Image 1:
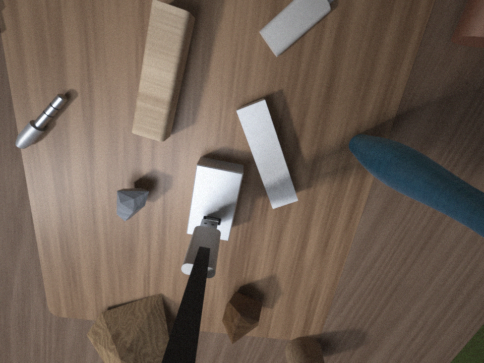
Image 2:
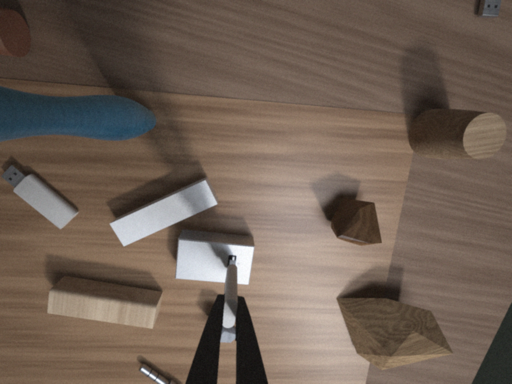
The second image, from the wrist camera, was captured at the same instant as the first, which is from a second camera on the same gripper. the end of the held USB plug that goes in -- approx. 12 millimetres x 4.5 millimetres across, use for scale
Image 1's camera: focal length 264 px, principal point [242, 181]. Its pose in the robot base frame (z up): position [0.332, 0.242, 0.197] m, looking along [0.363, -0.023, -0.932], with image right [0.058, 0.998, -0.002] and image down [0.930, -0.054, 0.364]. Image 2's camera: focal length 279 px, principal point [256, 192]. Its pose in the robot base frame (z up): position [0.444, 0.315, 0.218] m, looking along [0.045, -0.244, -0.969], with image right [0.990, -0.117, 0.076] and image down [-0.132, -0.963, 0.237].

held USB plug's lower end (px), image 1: [209, 222]
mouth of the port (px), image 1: [211, 220]
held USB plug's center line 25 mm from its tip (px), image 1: [205, 242]
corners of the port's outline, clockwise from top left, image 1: [204, 216], [220, 219], [219, 224], [203, 221]
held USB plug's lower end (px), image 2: [231, 267]
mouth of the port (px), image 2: [231, 263]
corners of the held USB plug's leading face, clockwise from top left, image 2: [229, 259], [235, 260], [233, 274], [227, 274]
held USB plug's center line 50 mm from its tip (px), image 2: [229, 310]
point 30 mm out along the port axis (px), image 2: [231, 285]
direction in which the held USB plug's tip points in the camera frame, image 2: [-0.06, -0.24, 0.97]
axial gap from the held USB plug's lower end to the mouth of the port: 3.5 mm
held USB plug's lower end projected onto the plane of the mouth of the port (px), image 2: [231, 264]
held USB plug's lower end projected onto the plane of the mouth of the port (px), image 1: [210, 220]

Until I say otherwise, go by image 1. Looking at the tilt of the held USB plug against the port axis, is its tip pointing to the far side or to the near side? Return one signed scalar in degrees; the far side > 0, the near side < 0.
0.6
